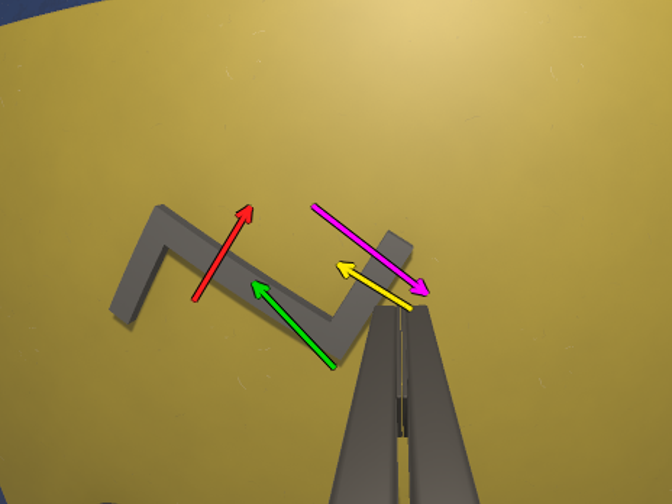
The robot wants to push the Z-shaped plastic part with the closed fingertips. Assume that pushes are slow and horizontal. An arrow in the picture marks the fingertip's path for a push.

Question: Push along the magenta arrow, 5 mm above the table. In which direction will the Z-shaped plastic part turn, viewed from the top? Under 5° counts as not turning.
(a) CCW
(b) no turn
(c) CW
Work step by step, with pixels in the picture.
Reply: The push goes from (314, 206) to (425, 292).
In the picture, it goes mostly right.
The center of mass is at (246, 281).
The push's line passes above the center of mass.
Pushing right, above the center of mass, turns it clockwise.
Answer: c
